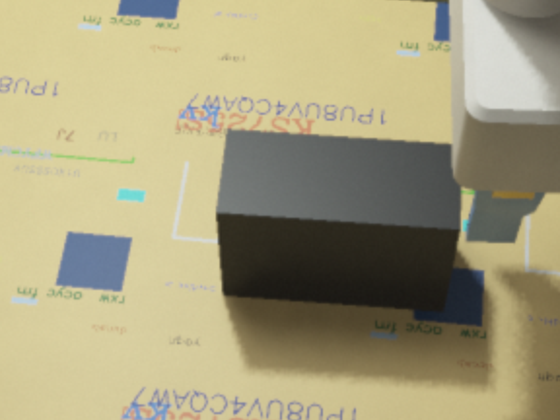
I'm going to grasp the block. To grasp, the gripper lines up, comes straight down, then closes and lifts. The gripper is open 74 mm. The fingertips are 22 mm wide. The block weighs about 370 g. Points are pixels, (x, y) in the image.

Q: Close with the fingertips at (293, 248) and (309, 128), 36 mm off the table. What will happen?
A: A finger hits the block on the way in.
